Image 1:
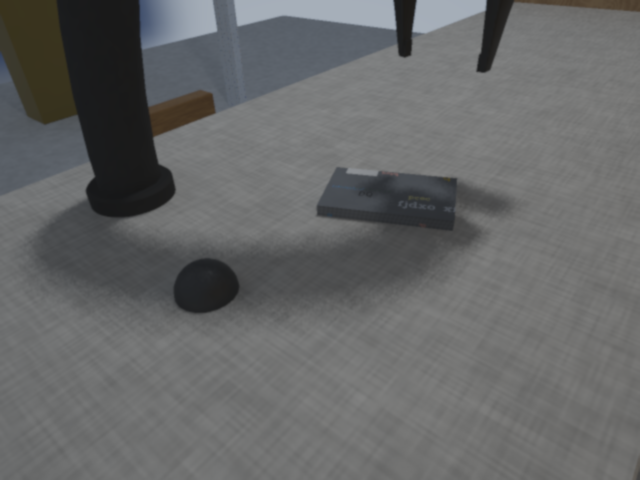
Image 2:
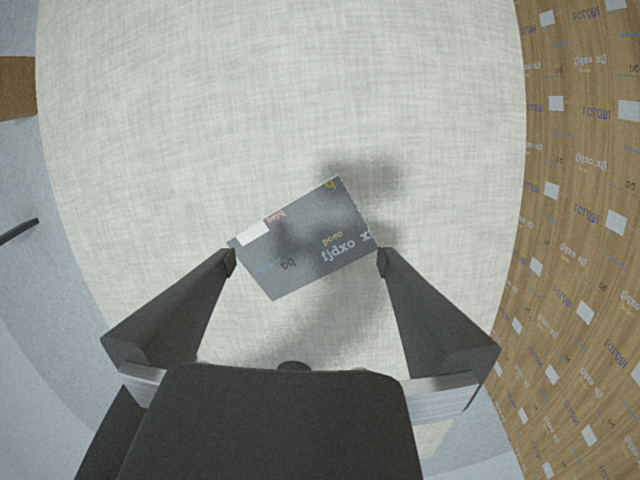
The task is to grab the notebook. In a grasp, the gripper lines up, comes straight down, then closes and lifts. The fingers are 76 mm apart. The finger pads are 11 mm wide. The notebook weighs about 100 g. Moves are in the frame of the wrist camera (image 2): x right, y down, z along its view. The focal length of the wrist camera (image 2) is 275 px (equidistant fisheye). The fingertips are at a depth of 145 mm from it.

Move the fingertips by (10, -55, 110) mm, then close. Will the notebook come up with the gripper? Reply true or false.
false
